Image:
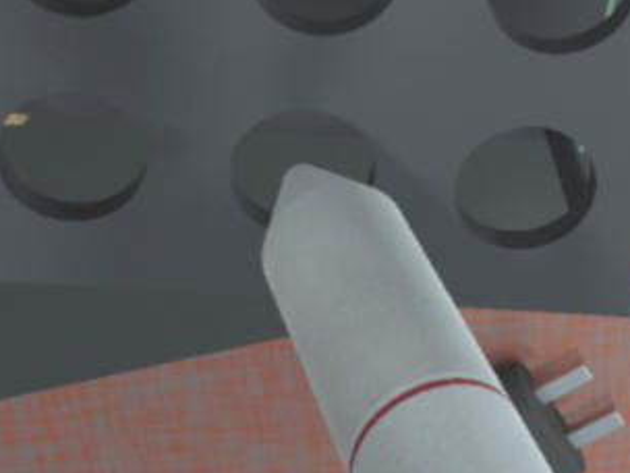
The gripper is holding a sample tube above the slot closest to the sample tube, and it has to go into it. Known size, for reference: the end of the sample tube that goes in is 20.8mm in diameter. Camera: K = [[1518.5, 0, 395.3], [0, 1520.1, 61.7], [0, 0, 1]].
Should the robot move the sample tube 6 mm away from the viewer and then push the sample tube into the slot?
Not yet. Tilt the sample tube's back end 14° to the left, pivoting on its tip. Then make that move, and push it straight in.
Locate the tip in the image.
(300, 178)
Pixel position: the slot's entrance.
(302, 174)
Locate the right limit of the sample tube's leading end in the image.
(317, 176)
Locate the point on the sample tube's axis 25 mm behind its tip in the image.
(346, 272)
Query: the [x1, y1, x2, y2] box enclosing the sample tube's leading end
[284, 163, 317, 193]
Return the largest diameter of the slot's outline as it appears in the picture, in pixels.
147
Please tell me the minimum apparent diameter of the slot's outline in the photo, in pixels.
125
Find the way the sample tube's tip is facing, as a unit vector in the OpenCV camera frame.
[-0.31, -0.45, 0.84]
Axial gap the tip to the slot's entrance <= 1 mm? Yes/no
no
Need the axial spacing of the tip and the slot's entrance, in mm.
11
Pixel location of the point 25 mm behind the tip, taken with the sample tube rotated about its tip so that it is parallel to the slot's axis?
(303, 275)
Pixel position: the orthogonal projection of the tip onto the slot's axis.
(303, 212)
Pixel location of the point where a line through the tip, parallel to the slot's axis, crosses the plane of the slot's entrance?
(299, 141)
